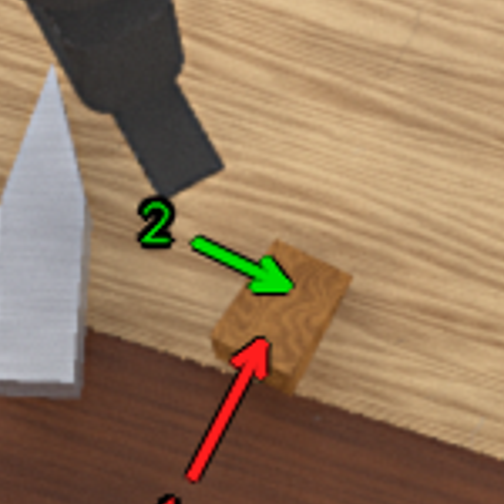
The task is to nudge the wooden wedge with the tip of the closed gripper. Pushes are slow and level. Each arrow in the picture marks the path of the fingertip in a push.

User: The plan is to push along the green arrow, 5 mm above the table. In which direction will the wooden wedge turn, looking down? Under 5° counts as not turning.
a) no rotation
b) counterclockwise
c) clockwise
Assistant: c
